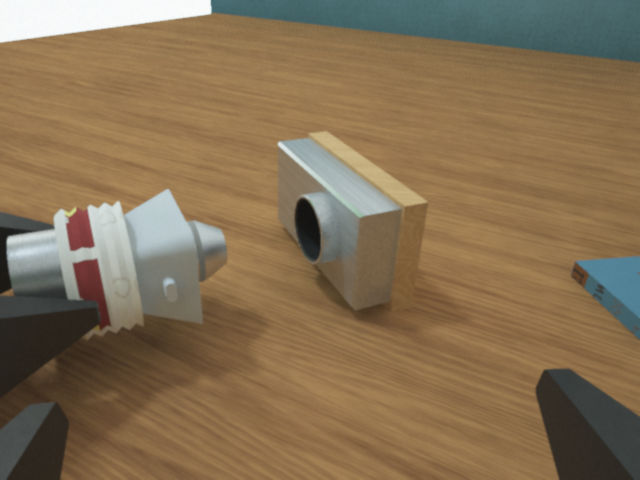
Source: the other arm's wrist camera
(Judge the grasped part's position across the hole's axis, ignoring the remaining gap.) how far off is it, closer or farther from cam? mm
closer, 5.4 mm
